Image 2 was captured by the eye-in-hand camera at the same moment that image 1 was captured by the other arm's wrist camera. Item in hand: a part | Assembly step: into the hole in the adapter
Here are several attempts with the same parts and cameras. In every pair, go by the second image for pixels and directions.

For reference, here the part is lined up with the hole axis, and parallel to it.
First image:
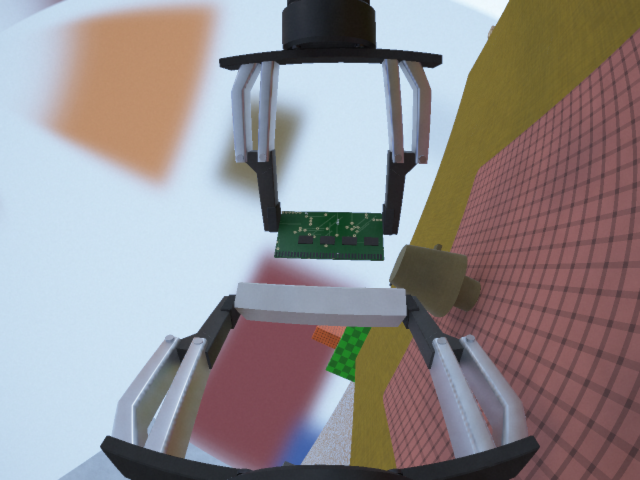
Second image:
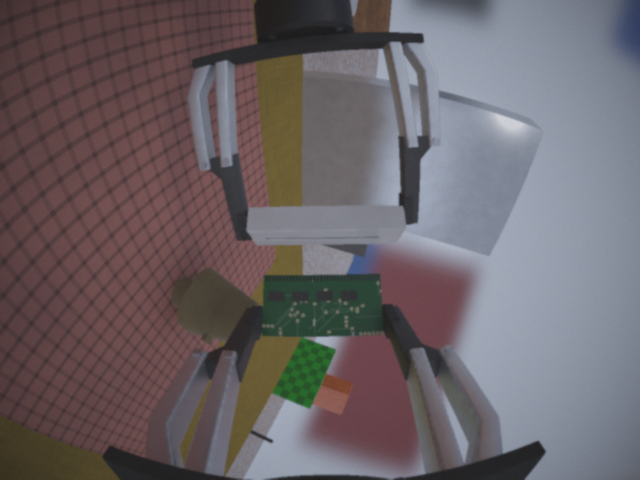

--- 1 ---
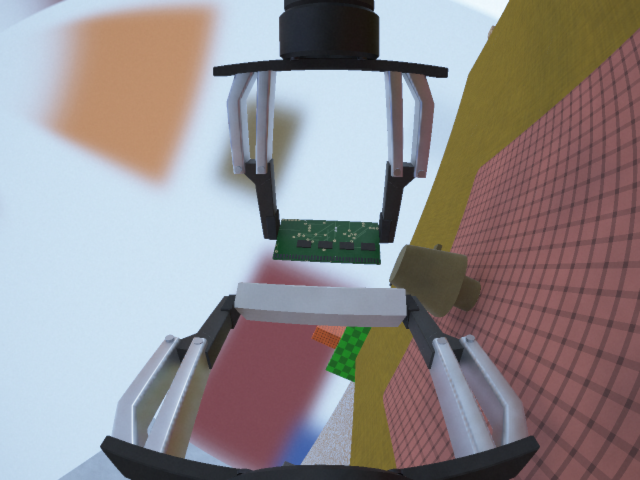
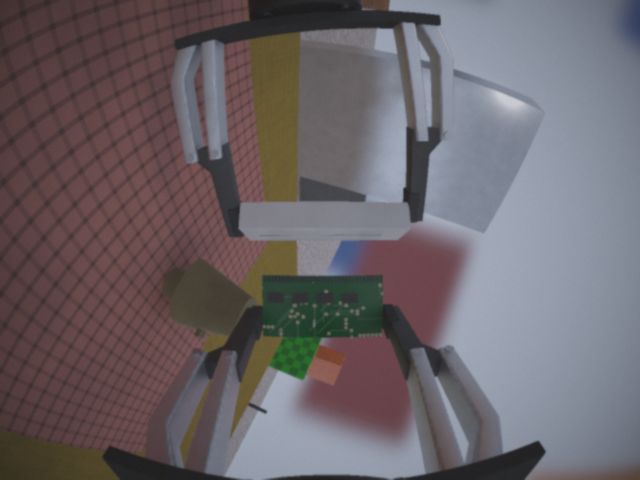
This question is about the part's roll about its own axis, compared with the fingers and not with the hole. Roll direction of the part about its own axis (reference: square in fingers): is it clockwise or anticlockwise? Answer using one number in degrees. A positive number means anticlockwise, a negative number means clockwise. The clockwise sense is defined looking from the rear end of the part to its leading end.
0

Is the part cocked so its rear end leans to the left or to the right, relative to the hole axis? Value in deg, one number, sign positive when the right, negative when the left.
0

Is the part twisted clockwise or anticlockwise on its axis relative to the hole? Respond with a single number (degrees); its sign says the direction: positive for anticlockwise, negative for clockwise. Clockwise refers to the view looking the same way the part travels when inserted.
1

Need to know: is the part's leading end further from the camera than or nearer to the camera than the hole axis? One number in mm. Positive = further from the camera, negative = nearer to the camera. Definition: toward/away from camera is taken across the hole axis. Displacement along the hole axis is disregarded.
3.2

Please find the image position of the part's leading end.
(322, 275)

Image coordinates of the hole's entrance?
(319, 235)
